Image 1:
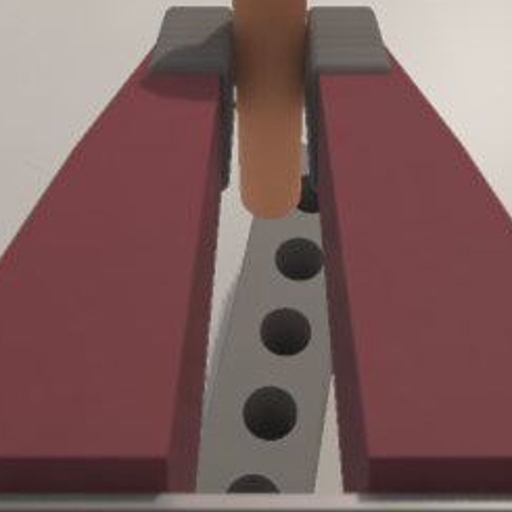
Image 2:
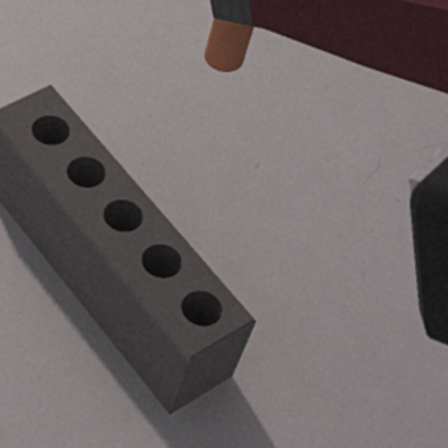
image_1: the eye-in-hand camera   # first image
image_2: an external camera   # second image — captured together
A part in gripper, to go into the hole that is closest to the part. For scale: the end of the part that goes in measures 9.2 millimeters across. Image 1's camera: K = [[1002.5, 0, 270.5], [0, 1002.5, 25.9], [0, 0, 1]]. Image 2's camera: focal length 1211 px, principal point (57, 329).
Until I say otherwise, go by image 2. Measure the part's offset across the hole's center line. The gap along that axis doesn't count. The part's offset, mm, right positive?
1 mm
